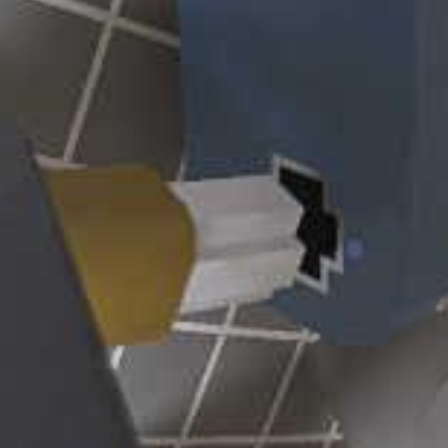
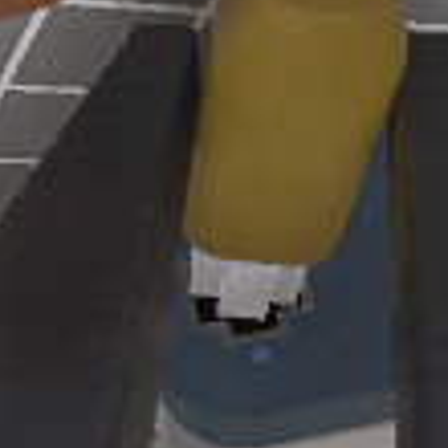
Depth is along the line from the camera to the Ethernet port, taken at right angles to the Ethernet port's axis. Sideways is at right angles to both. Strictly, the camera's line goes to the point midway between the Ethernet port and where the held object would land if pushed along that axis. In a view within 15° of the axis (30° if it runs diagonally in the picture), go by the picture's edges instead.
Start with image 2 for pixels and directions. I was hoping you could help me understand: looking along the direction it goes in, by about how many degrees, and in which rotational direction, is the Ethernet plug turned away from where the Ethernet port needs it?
14.4° clockwise
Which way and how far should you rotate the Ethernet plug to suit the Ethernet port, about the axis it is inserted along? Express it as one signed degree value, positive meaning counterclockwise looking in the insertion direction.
+14.4°
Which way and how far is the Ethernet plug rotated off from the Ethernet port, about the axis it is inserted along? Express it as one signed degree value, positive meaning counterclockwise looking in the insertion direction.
-14.4°
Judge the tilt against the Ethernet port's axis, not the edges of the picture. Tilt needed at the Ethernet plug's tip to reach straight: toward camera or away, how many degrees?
Away, 6.6°
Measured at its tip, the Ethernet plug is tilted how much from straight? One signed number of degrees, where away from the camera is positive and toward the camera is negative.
-6.6°
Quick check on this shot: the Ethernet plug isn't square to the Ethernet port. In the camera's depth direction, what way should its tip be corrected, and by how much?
Away from the camera, 6.6°
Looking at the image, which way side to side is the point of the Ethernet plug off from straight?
Left
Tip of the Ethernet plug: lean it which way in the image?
Right
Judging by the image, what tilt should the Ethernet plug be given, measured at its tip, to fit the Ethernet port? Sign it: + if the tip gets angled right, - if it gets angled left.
10.2°
